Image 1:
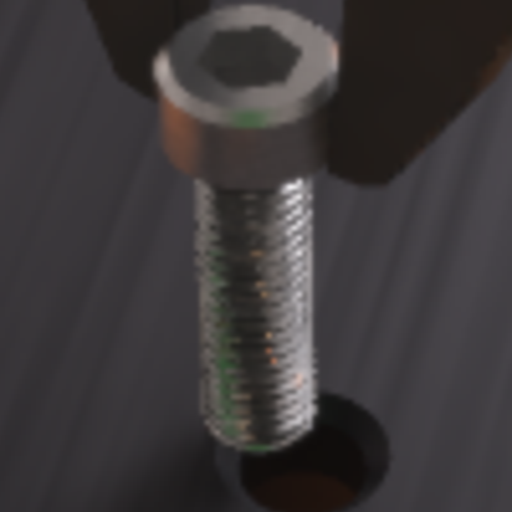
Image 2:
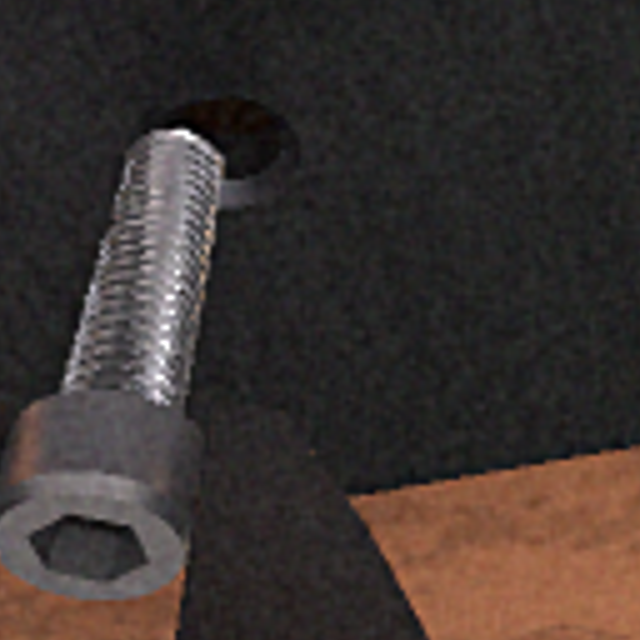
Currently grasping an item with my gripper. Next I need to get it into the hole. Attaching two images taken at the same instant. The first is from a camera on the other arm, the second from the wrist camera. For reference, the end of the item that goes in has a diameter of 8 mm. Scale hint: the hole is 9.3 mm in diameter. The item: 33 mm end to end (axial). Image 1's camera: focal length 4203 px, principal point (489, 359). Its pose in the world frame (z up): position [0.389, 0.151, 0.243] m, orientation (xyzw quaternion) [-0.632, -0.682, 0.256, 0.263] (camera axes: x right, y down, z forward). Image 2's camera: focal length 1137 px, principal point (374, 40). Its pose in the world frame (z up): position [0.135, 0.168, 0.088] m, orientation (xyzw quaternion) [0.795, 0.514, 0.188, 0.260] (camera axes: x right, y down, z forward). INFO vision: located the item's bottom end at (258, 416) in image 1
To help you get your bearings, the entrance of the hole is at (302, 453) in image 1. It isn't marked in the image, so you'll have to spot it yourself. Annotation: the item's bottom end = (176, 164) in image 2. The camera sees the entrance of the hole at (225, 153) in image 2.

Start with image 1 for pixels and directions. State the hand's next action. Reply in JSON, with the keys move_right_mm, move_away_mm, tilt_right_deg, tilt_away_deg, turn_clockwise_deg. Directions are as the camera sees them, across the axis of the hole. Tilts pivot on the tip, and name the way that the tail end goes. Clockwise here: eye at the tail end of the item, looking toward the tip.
{"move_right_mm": 3.1, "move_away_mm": -2.2, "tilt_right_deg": 1, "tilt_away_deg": -3, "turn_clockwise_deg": 0}
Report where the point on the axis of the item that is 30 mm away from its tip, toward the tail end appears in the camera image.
(250, 94)
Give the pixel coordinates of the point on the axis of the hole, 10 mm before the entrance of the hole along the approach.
(303, 358)
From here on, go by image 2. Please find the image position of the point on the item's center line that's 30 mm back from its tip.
(100, 499)
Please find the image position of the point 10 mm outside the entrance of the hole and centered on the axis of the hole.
(215, 244)
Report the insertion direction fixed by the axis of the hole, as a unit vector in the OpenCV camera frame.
[-0.03, -0.61, 0.79]
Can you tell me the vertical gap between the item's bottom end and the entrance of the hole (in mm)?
1.6 mm
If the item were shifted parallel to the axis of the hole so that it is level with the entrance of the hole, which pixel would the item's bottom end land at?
(178, 151)
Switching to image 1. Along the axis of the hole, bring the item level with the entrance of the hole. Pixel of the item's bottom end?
(258, 431)
